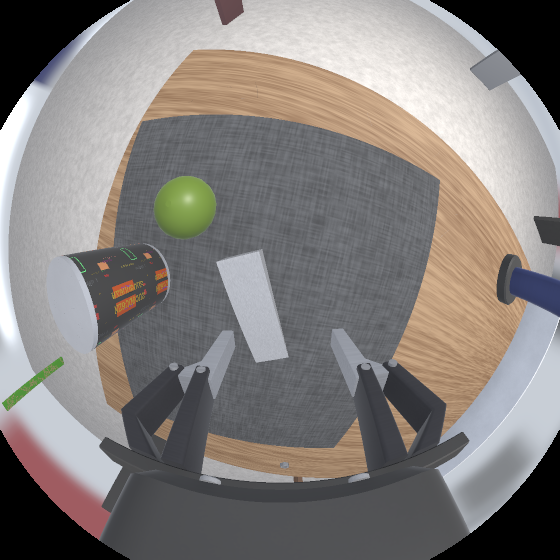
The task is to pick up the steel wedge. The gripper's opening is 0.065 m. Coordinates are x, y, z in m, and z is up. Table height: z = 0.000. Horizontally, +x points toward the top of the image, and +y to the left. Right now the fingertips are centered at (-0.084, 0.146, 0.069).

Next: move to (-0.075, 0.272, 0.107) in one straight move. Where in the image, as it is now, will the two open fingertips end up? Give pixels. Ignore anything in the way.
(74, 331) and (125, 344)

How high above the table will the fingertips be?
0.107 m

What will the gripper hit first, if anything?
The can
